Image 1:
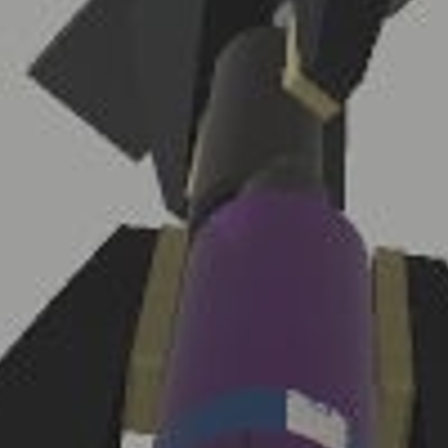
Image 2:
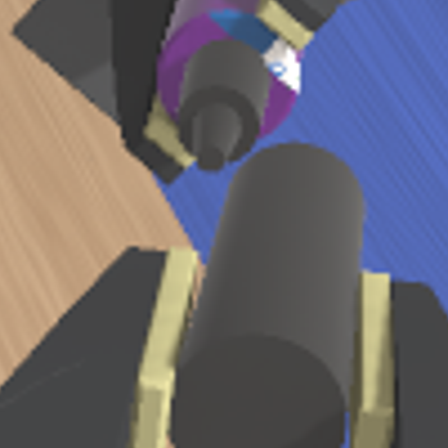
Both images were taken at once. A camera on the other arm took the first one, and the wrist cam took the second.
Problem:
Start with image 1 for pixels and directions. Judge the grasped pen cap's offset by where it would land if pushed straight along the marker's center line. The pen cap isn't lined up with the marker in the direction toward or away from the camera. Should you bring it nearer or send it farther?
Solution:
Nearer
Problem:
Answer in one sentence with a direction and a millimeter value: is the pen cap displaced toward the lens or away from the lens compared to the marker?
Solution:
It is displaced 8.2 mm away from the lens.
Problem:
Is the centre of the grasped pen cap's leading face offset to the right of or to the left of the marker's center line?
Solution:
Left
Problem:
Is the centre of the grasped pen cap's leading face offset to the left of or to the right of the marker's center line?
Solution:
Left
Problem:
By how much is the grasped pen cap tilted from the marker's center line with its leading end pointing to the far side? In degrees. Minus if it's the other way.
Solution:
2
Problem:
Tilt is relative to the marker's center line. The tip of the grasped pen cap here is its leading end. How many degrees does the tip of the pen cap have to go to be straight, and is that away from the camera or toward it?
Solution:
2°, toward the camera
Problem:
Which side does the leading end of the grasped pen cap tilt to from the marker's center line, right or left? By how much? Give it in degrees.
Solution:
0°
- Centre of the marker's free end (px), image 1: (287, 169)
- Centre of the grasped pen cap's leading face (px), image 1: (251, 239)
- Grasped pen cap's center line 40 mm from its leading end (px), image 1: (268, 88)
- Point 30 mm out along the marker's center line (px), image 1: (295, 69)
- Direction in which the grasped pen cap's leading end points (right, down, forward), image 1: [0.00, 0.29, -0.96]
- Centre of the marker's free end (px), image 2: (210, 159)
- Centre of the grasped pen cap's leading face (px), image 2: (295, 207)
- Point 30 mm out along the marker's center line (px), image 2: (182, 293)
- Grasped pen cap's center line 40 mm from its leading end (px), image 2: (260, 397)
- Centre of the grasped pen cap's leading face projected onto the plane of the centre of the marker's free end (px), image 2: (295, 197)
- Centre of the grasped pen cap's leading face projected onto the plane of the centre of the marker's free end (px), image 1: (250, 249)
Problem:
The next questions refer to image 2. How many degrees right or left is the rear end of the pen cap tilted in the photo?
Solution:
2° left.
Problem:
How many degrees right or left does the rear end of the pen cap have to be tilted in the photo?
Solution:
2° right.
